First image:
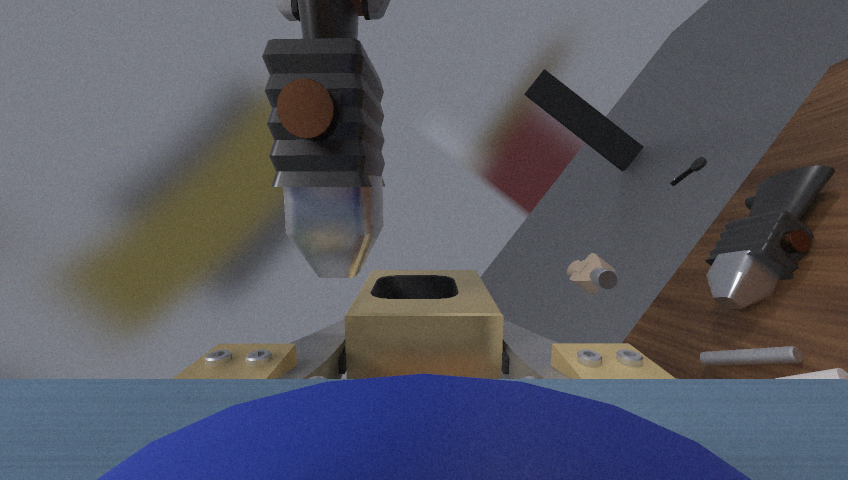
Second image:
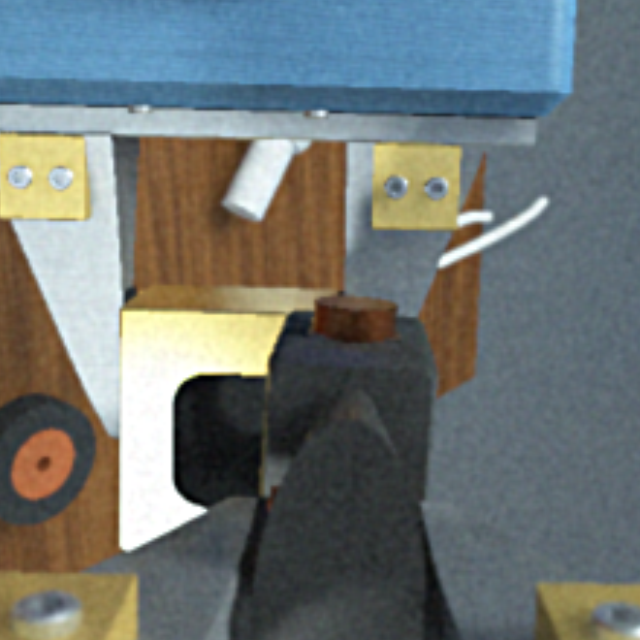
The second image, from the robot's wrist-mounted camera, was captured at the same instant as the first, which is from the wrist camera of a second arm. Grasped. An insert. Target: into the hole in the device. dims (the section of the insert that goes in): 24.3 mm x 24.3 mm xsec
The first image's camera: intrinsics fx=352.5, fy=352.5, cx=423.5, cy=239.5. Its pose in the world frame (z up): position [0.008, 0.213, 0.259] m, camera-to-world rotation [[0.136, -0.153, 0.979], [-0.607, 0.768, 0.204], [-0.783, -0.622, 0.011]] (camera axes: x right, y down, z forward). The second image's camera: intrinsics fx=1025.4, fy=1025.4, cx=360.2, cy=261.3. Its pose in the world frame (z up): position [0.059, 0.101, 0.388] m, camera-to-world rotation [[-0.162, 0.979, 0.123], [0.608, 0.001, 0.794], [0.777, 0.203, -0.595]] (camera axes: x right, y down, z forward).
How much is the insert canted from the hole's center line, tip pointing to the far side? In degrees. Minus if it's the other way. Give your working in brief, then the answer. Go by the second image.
If it were straight, the insert would be seen about 14° from end-on
It's seen about 14° from end-on
Its rear end leans 14 - 14 = 0°
=> 0
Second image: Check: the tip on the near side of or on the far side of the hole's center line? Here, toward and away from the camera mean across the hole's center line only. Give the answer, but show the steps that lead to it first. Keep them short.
The second image: tip at (351, 382), hole at (240, 442)
The first image: tip at (340, 273), hole at (415, 285)
Let g be the gap along the axis, d the offset away from the second image's camera, and s the offset to the right in the second image
s ≈ 18.3 mm
In the second image it looks -18.2 mm out along the axis: 0.31 g + 0.94 d - 0.13 s = -18.2
In the first image it looks 3.9 mm out along the axis: 0.96 g + 0.27 d + 0.07 s = 3.9
Solving: g = 8.2 mm, d = -19.5 mm
=> Near side
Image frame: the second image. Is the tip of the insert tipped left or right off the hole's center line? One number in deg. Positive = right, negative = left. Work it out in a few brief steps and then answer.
Tip at (351, 382)
50 mm back along its center line: (346, 464)
If it were straight, that would be at (346, 464)
The difference has a component of 0.0 px right
At about 6.89 px/mm, that's 0.0 / 6.89 = 0.0 mm
Its rear end leans asin(0.0 / 50) = 0° that way
=> 0
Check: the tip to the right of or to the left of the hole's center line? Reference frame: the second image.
Right
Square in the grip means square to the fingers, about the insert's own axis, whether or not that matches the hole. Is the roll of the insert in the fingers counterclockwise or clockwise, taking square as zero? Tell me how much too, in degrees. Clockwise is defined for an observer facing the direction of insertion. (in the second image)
Clockwise, 2°
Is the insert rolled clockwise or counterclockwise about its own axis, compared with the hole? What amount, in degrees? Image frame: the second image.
Clockwise, 2°
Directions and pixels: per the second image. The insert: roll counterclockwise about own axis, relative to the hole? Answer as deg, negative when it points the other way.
-2
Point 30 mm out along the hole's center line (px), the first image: (414, 198)
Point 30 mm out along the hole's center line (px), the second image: (220, 493)
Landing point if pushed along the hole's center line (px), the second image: (351, 372)
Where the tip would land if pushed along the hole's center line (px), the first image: (341, 299)
